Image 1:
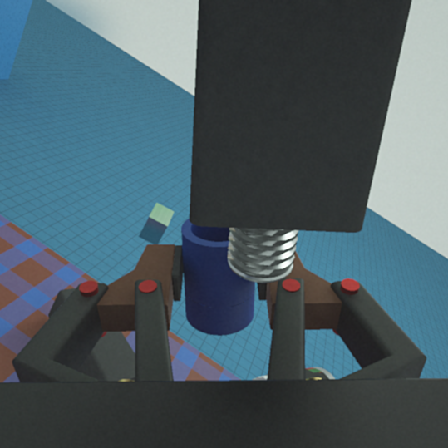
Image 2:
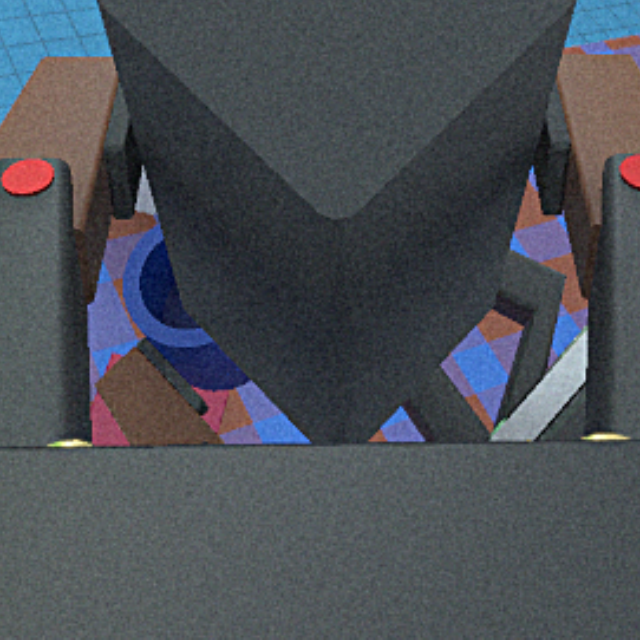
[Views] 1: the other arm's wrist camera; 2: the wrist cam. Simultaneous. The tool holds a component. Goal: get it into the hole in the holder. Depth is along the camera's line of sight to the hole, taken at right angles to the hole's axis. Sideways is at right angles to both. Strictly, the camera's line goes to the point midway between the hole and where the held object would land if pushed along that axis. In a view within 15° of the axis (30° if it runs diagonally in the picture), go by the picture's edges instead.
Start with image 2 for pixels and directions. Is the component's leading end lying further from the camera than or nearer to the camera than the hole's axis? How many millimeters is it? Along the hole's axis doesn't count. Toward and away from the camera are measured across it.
20.5 mm nearer
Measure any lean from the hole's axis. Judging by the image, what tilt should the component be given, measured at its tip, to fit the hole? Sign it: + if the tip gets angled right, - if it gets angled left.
4°
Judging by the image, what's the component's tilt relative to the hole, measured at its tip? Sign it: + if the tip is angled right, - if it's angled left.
-4°
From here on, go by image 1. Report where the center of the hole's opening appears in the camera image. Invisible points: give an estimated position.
(219, 227)
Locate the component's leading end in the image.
(259, 263)
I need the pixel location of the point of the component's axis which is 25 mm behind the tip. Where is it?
(271, 167)
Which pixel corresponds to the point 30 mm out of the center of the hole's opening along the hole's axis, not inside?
(218, 126)
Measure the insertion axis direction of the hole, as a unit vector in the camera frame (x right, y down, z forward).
[0.00, 0.89, 0.46]
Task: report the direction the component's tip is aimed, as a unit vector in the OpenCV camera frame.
[-0.05, 0.87, 0.50]
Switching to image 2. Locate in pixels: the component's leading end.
(339, 336)
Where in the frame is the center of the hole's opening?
(190, 278)
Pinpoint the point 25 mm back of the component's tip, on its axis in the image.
(338, 287)
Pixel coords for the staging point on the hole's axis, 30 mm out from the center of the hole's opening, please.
(152, 214)
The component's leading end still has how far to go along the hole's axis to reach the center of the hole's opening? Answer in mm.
3.5 mm
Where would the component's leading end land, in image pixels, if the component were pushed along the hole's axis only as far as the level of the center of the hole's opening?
(340, 342)
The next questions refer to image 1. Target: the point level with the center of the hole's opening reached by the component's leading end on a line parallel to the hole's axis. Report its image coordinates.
(259, 276)
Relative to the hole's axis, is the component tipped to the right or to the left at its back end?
Right
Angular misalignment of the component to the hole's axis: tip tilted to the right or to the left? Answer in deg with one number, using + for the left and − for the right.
3
